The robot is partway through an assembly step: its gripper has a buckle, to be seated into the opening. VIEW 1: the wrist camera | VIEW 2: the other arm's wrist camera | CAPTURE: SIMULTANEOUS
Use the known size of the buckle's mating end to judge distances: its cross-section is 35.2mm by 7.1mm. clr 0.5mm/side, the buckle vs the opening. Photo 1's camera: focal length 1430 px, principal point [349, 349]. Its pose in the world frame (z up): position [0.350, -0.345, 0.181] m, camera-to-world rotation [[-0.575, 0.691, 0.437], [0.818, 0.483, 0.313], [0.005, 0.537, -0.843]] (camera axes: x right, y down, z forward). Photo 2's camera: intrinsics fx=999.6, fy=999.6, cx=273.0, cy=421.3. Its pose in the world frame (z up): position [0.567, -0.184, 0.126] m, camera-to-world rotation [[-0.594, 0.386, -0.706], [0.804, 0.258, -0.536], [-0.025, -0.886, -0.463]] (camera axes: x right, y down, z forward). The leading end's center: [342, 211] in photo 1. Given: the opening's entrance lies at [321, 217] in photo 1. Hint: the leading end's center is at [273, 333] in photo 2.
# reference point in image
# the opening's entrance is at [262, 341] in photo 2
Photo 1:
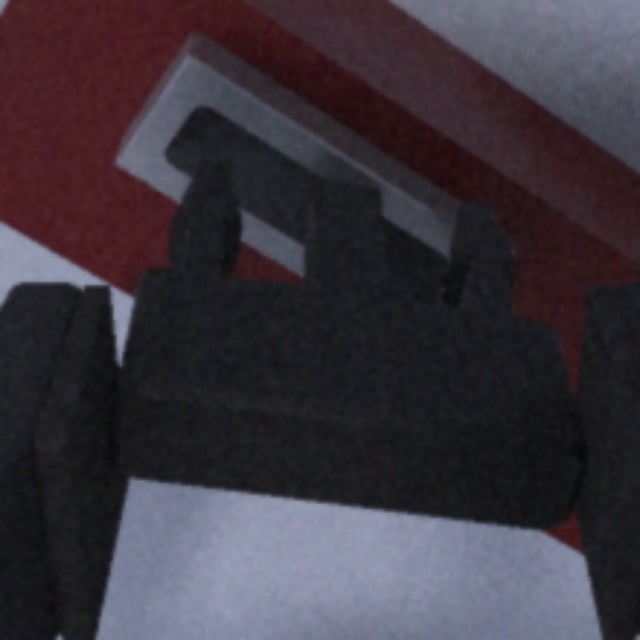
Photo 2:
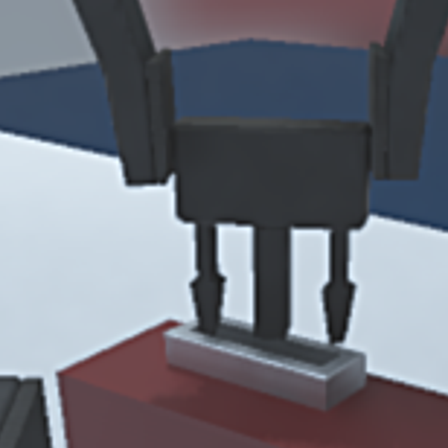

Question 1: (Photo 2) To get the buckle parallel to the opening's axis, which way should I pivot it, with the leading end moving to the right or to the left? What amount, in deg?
right, 0.7°
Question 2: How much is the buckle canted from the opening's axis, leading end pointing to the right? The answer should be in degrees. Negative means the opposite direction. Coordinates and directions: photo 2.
-0.7
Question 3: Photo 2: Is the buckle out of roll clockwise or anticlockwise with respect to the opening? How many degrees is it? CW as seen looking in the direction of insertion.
anticlockwise, 25.0°
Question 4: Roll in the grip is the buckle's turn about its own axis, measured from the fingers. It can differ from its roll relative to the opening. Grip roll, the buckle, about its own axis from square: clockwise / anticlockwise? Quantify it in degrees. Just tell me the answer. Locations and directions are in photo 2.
clockwise, 10.2°
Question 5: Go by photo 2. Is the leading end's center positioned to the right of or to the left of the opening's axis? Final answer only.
right
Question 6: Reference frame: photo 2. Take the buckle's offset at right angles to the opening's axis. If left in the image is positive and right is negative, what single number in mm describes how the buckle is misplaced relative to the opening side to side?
-2 mm
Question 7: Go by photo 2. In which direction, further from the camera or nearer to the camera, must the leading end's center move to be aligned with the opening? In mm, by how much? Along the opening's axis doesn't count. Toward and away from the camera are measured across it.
nearer, 1 mm
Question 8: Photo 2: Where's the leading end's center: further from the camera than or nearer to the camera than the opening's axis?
further
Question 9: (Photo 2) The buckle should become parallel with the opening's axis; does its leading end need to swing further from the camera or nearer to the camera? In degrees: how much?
nearer, 0.6°
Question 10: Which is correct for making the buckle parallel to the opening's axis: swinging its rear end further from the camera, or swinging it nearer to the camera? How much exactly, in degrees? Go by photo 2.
further, 0.6°
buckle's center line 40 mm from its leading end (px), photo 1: [349, 432]
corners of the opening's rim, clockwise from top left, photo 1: [199, 99], [475, 274], [431, 324], [158, 158]
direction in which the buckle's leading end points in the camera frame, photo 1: [-0.02, -0.55, 0.84]
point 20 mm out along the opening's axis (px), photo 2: [259, 252]
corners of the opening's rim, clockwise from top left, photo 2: [186, 330], [209, 319], [343, 354], [321, 367]
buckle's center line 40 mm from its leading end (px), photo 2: [270, 145]
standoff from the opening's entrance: 1 mm
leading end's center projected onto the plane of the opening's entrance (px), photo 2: [273, 339]
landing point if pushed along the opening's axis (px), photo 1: [342, 205]
